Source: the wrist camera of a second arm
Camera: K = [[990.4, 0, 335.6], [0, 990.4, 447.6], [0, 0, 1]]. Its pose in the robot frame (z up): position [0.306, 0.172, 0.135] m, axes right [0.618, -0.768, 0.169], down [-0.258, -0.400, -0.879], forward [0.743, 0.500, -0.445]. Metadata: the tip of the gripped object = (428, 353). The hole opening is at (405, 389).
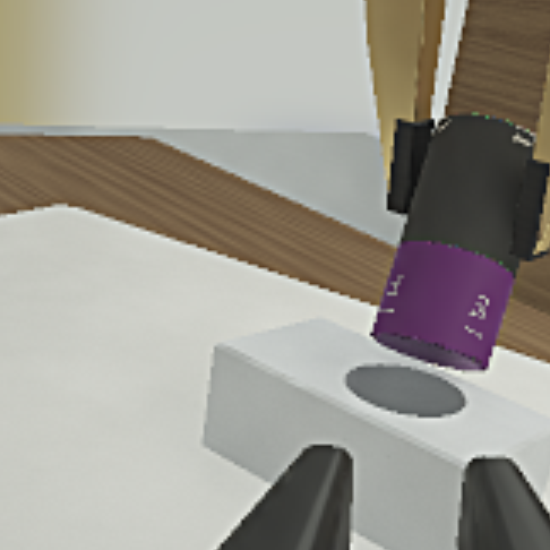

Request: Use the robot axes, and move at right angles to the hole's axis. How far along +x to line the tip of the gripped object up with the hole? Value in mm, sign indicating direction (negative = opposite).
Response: -6.4

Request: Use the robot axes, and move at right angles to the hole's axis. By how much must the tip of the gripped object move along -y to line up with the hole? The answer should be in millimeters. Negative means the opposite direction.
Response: -0.8

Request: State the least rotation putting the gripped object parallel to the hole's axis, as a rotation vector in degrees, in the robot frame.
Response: [11, -28, 0]

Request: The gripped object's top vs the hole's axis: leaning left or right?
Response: right

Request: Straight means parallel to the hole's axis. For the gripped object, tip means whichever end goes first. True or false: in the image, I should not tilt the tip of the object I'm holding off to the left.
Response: True

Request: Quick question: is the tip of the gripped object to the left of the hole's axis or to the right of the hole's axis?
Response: right

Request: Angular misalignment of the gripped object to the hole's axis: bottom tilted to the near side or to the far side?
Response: near side

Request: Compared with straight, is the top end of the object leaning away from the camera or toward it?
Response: Away

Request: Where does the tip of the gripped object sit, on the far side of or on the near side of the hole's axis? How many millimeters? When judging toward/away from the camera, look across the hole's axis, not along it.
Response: Unclear from this view: probably between 4.0 mm to the near side and 7.0 mm to the far side. I'd look again from closer, or from another side.

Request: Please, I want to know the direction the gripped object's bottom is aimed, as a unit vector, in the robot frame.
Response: [-0.47, -0.18, -0.87]
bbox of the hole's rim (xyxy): [344, 364, 466, 417]
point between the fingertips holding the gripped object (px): (464, 231)
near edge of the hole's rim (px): (399, 413)
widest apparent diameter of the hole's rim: 124 px
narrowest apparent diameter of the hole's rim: 47 px
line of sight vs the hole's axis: 68°
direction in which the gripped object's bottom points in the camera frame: [-0.30, 0.95, -0.05]
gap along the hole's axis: 9.5 mm
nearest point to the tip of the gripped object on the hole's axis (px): (412, 357)
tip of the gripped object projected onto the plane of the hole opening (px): (421, 385)
